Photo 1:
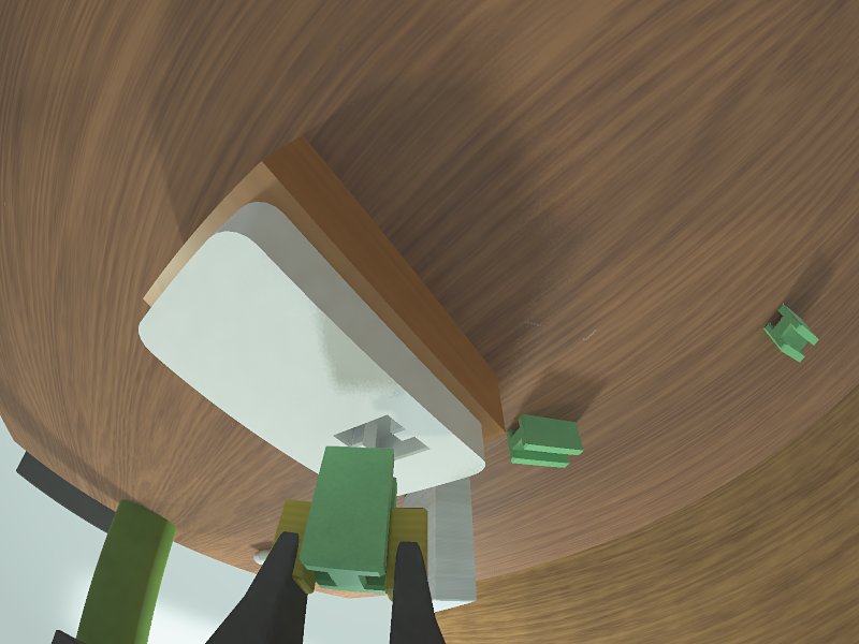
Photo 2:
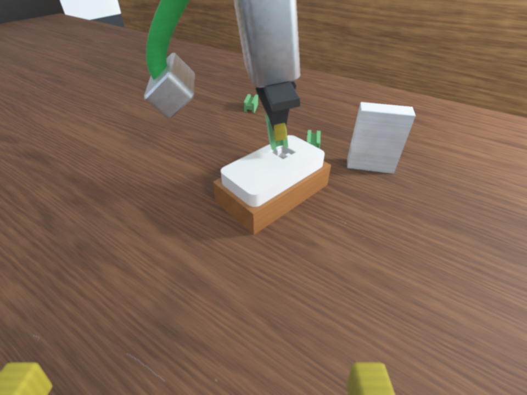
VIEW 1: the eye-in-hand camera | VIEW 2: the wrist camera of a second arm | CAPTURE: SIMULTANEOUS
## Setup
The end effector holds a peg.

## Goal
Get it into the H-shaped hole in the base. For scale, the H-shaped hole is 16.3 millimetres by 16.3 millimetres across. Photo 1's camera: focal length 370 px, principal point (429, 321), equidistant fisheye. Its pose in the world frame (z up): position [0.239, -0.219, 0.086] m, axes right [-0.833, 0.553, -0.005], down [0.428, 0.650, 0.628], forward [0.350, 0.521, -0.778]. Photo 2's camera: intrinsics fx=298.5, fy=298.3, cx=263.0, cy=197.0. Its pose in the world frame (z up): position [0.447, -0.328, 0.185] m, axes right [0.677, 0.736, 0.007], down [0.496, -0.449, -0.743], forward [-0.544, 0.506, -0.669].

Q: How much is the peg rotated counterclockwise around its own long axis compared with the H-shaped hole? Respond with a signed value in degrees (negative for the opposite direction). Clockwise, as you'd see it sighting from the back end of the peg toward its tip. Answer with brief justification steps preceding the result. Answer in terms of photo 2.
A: Across its tip, its midline runs from (271, 146) to (285, 143)
Matched to the H-shaped hole, that would run from (273, 148) to (283, 141)
So it's rolled about 34° clockwise
Answer: -34
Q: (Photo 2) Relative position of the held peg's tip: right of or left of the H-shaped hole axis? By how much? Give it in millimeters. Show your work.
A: Tip at (278, 144), H-shaped hole at (283, 151)
Gap along the axis ≈ 9.2 mm
Pushed straight in, it lands at (278, 153)
Its miss has a component of 4.7 px left
Scale that way ≈ 1.12 px/mm
Offset = 4.7 / 1.12 = 4.2 mm
Answer: 4.2 mm left
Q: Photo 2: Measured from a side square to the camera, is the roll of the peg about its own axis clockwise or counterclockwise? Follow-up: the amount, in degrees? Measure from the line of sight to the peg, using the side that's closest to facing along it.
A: 7° counterclockwise
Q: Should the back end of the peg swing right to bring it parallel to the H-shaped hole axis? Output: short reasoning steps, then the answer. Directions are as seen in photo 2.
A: Tip at (278, 144)
10 mm back along its center line: (277, 134)
If it were straight, that would be at (279, 134)
The difference has a component of 1.7 px left
At about 1.18 px/mm, that's 1.7 / 1.18 = 1.4 mm
Its back end leans asin(1.4 / 10) = 8° that way, so its tip points right
Answer: Yes
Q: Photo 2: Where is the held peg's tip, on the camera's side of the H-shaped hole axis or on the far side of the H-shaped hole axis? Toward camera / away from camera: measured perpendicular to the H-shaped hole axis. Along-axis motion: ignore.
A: Camera's side
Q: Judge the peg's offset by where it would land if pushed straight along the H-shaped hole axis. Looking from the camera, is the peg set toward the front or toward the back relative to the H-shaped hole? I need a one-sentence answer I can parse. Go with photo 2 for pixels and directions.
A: It is set toward the front.
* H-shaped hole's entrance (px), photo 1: (381, 443)
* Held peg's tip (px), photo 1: (363, 465)
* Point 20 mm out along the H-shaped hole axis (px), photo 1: (374, 518)
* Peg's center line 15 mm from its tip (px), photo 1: (354, 523)
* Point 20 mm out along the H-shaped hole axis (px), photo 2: (284, 131)
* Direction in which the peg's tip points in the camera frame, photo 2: [0.14, 0.72, 0.68]
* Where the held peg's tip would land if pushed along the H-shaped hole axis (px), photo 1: (368, 431)
